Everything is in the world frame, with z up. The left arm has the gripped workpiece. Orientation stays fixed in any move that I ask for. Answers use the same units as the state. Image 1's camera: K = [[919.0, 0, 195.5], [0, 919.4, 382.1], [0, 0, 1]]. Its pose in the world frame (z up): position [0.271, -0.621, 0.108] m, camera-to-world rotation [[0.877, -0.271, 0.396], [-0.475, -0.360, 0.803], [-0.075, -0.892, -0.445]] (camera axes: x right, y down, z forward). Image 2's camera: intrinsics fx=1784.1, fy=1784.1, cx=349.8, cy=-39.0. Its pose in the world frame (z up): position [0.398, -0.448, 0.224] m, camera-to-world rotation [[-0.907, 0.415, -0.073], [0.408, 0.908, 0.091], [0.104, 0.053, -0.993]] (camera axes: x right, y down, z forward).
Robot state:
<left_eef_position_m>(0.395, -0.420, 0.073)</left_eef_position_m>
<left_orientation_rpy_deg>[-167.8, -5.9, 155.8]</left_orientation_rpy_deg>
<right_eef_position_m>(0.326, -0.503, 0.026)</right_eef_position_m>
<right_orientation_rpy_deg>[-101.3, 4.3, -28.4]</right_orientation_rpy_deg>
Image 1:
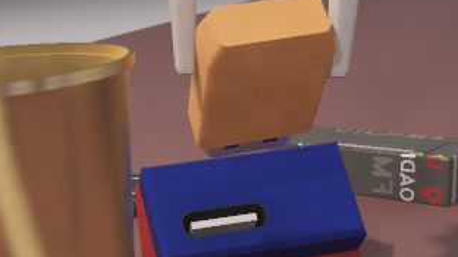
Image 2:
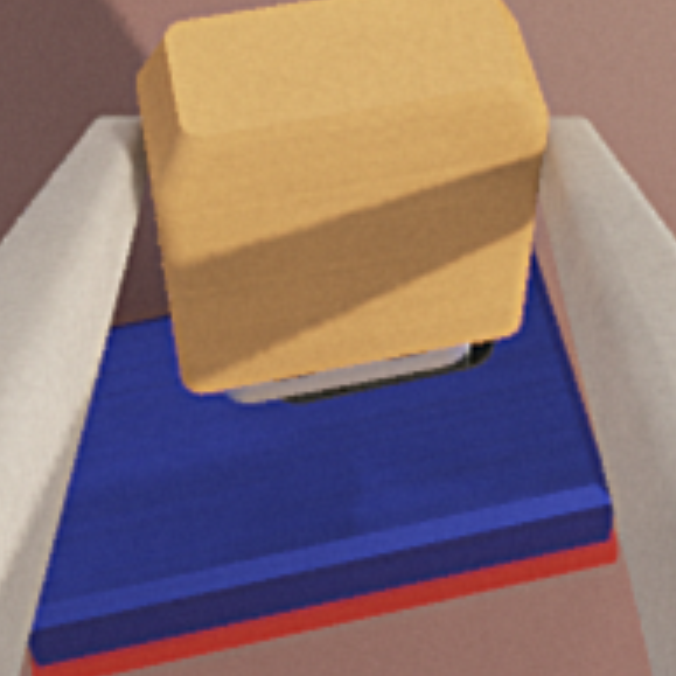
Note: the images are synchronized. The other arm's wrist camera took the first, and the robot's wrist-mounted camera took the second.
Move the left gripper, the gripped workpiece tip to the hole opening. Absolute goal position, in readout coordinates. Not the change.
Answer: (0.392, -0.411, 0.049)
